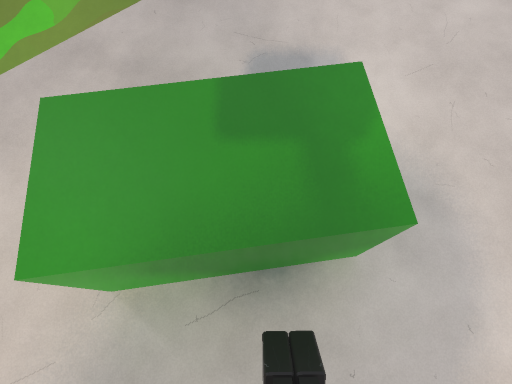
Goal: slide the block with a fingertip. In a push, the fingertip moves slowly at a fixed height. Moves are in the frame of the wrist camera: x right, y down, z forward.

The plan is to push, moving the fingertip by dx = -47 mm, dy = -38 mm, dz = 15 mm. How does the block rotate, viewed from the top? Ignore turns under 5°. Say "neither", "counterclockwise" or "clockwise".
clockwise

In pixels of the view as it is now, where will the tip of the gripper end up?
(161, 234)
